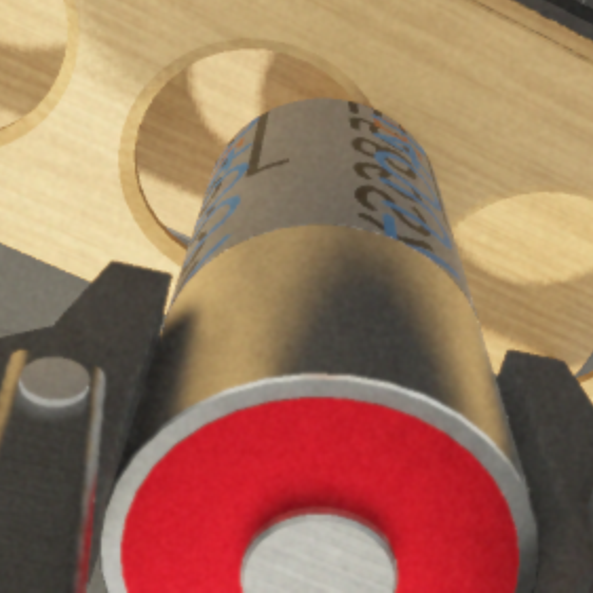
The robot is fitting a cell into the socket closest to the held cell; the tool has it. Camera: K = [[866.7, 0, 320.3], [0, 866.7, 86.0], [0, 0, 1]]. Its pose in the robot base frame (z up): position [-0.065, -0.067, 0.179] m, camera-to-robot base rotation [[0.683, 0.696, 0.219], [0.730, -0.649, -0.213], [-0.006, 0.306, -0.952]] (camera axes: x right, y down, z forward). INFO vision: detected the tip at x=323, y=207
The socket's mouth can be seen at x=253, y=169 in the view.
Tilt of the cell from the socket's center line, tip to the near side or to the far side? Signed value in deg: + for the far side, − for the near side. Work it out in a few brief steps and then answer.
If it were straight, the cell would be seen about 26° from end-on
It's seen about 26° from end-on
Its tail end leans 26 - 26 = 0°
Answer: 0
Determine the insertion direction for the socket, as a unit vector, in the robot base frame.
[0.00, 0.00, -1.00]
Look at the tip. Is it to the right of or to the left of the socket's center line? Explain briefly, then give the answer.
Tip at x=323, y=207, socket at x=253, y=169
Gap along the axis ≈ 0.2 mm
Pushed straight in, it lands at x=323, y=207
Its miss has a component of 73.2 px right
Scale that way ≈ 7.11 px/mm
Offset = 73.2 / 7.11 = 10.3 mm
Answer: Right
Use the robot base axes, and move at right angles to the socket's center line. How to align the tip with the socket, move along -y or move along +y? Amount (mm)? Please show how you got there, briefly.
Move right ≈ -10.3 mm, along [0.75, 0.66, 0.00]
Move to the far side ≈ -4.7 mm, along [0.66, -0.75, 0.00]
y: -10.3 × 0.66 + -4.7 × -0.75 = -3.3 mm
Answer: 3.3 mm -y
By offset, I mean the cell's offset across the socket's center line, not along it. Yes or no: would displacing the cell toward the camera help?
Yes
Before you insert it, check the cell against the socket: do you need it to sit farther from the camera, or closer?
Closer
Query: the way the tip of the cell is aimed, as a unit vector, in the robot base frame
[0.00, 0.00, -1.00]
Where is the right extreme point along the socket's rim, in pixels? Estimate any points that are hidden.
x=374, y=181
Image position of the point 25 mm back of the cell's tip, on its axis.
x=322, y=303
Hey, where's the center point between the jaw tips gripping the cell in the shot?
x=320, y=386
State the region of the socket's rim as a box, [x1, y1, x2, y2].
[132, 52, 374, 276]
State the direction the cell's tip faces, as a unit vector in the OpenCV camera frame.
[0.01, -0.30, 0.95]
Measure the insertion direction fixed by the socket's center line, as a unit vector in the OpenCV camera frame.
[0.01, -0.31, 0.95]
